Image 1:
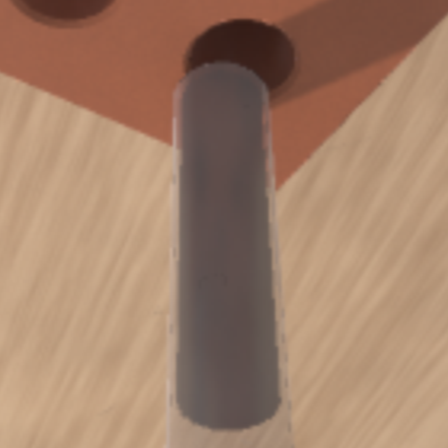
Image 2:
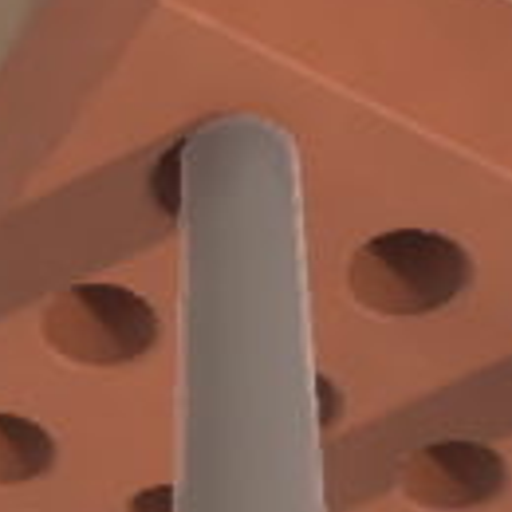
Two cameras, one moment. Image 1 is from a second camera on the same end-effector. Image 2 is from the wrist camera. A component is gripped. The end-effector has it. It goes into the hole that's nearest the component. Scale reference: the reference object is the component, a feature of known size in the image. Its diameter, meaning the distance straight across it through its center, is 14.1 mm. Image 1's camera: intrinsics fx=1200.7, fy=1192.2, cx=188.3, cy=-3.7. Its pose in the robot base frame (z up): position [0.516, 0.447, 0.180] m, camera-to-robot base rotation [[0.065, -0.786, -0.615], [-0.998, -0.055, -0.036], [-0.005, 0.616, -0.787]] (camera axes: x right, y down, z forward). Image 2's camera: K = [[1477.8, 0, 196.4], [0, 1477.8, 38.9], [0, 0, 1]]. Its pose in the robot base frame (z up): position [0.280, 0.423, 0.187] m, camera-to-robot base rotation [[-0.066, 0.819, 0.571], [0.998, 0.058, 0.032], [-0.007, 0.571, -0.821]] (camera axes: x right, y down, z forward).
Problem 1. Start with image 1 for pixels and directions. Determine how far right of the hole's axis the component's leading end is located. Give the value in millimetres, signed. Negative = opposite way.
-3
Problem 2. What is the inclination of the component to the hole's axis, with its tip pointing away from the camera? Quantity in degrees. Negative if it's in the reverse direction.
2
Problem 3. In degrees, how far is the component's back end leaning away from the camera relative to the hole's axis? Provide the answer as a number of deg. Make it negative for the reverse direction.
-2
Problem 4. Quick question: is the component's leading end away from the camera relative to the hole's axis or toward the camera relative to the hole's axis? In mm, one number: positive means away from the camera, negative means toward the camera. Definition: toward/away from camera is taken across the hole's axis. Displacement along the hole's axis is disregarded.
6
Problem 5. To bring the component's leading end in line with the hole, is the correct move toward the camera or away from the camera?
toward
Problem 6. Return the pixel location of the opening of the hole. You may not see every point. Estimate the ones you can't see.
(242, 63)
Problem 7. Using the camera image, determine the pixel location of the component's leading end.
(221, 94)
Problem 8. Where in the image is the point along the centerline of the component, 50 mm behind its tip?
(227, 375)
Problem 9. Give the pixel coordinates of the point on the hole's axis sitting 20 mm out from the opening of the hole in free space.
(246, 161)
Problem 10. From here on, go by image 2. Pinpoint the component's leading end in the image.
(239, 154)
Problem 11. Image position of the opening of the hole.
(214, 187)
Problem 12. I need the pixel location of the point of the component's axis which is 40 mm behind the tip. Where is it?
(246, 417)
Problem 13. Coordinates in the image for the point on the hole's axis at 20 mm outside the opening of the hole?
(214, 303)
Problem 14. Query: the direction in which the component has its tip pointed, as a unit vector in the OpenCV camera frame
[0.01, -0.59, 0.80]
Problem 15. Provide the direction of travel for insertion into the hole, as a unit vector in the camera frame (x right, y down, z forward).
[0.01, -0.57, 0.82]
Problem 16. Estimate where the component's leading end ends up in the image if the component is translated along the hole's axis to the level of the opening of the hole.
(239, 151)
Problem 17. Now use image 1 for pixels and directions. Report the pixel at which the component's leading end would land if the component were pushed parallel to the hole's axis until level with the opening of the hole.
(221, 92)
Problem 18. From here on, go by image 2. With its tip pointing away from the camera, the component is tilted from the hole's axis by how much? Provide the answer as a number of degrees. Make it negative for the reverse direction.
-2
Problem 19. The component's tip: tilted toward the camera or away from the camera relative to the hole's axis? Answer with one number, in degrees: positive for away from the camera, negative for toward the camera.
-2
